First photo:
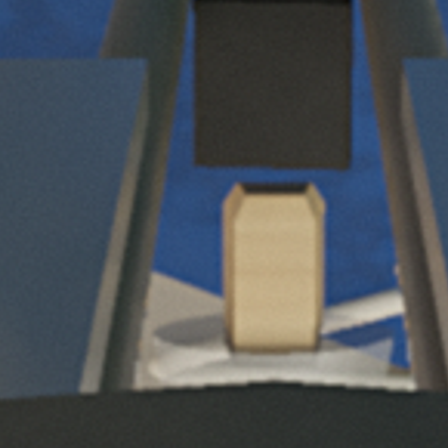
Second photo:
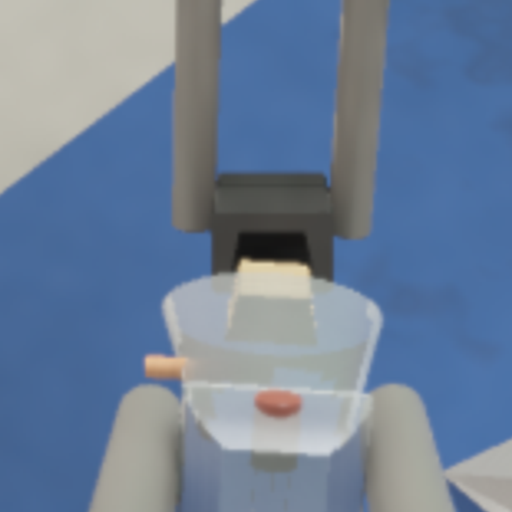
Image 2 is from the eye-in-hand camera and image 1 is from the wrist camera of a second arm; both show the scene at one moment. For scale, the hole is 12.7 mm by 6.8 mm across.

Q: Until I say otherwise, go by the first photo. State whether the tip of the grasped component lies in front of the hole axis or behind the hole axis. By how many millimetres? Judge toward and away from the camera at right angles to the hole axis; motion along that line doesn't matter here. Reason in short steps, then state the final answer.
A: The first photo: tip at (274, 189), hole at (273, 150)
The second photo: tip at (272, 280), hole at (272, 253)
Let g be the gap along the axis, d the offset away from the first photo's camera, and s the offset to the right in the first photo
s ≈ 0.2 mm
In the first photo it looks 4.6 mm out along the axis: 0.94 g - 0.33 d = 4.6
In the second photo it looks 3.9 mm out along the axis: 0.23 g + 0.97 d + 0.05 s = 3.9
Solving: g = 5.8 mm, d = 2.6 mm
=> 2.6 mm behind
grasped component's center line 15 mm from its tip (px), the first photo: (274, 304)
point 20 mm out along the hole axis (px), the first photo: (272, 308)
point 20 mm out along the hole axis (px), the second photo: (272, 287)
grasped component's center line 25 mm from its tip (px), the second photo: (272, 327)
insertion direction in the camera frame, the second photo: [-0.02, -0.31, 0.95]
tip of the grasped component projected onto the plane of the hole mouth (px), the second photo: (272, 270)
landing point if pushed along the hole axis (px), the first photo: (275, 143)
